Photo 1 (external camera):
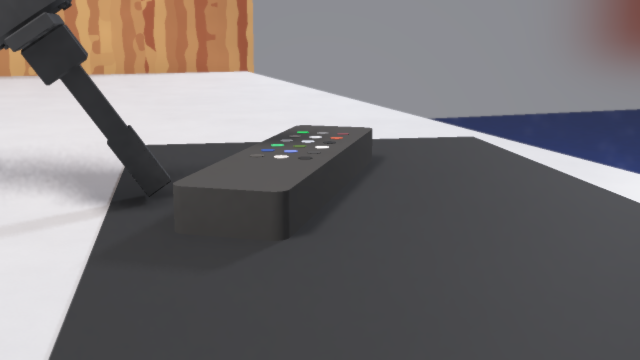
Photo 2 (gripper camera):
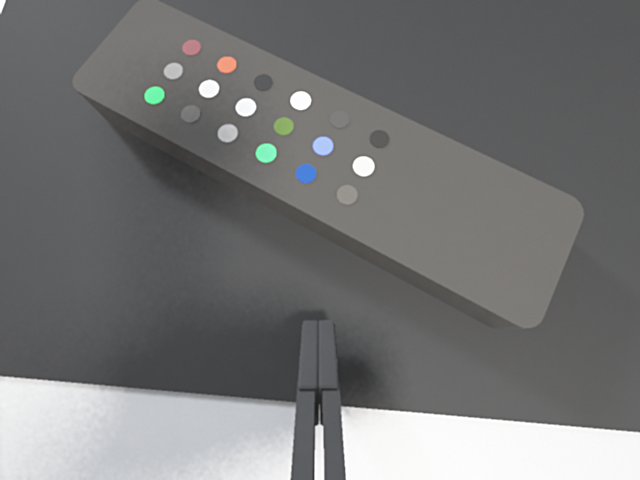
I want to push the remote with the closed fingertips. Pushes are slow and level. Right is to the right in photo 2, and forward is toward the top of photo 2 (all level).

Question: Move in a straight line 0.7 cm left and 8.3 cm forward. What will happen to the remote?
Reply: It slides along with almost no turn.

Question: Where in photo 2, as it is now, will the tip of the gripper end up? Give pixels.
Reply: (300, 122)
